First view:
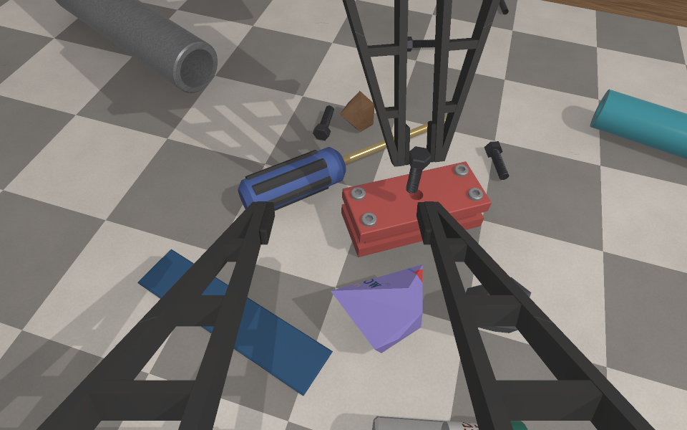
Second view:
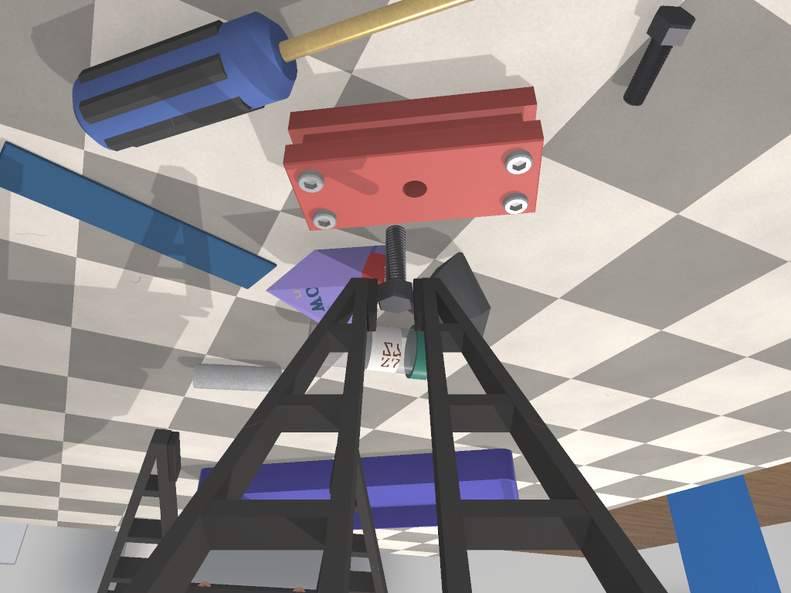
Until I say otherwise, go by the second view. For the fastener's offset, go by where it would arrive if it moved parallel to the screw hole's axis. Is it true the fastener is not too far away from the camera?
No
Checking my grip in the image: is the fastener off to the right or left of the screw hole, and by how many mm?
Left, 4.9 mm
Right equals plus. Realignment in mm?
4.9 mm
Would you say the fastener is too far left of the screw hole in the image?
Yes
